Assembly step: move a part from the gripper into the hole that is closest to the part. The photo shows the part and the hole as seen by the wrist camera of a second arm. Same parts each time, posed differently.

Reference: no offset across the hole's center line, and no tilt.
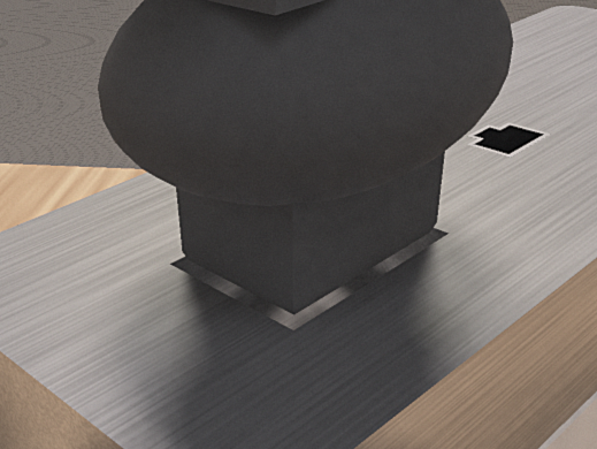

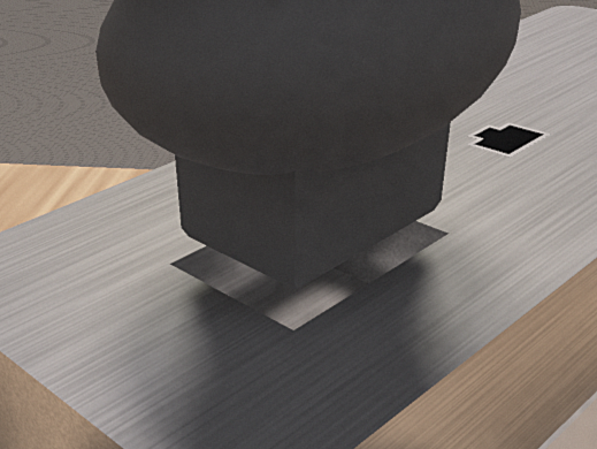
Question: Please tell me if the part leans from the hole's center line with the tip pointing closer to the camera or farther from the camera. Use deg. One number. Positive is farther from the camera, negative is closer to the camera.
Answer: -0.4

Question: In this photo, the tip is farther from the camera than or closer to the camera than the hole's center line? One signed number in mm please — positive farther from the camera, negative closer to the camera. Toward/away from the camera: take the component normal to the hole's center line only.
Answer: -0.2

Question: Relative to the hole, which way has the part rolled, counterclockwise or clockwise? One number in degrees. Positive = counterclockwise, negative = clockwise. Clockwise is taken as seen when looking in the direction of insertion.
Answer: 0.0

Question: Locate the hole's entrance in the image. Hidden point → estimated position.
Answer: [311, 248]

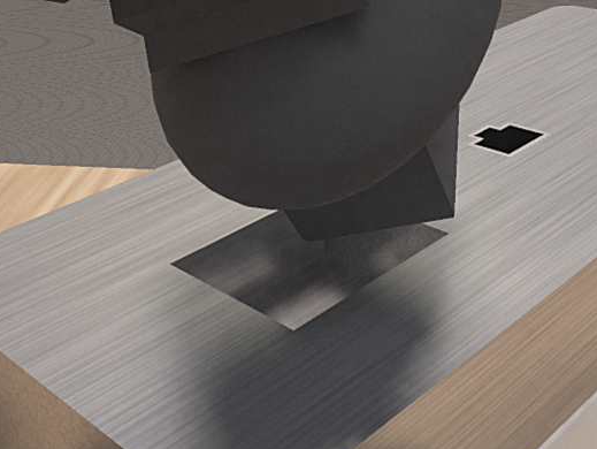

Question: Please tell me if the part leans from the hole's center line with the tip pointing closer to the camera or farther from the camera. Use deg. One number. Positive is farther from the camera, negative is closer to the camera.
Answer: +23.1

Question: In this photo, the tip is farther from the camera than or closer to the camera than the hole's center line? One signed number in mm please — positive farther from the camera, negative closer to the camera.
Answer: +10.0

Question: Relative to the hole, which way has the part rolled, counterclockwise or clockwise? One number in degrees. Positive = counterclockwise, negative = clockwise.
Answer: +30.2

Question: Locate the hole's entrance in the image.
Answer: [311, 248]

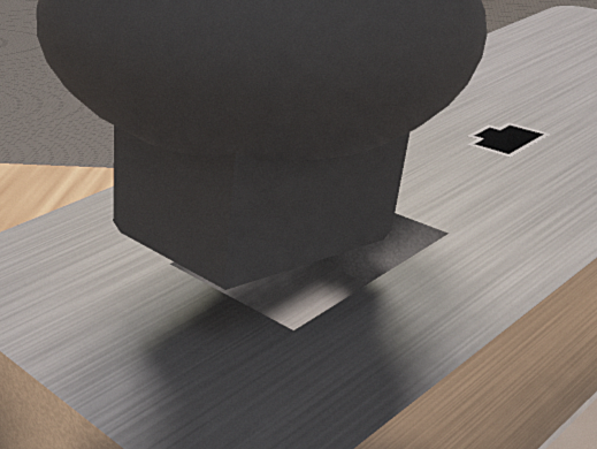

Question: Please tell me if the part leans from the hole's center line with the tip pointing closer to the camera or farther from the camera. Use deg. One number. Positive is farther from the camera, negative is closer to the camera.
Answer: -7.4

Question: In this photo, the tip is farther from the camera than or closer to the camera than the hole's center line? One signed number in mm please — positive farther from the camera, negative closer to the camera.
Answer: -7.7

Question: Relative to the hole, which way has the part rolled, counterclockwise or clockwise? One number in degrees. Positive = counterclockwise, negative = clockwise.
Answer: -1.0

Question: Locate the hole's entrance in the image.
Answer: [311, 248]

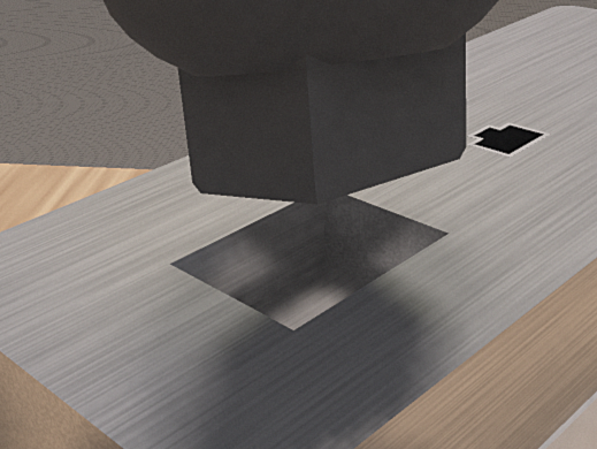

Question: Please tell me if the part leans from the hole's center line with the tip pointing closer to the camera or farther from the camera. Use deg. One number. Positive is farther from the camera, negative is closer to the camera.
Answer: -14.8

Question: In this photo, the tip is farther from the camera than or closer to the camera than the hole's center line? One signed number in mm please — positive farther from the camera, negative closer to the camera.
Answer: -2.3

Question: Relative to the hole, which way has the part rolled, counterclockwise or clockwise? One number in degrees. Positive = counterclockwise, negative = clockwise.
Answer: +0.8

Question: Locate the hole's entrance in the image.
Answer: [311, 248]
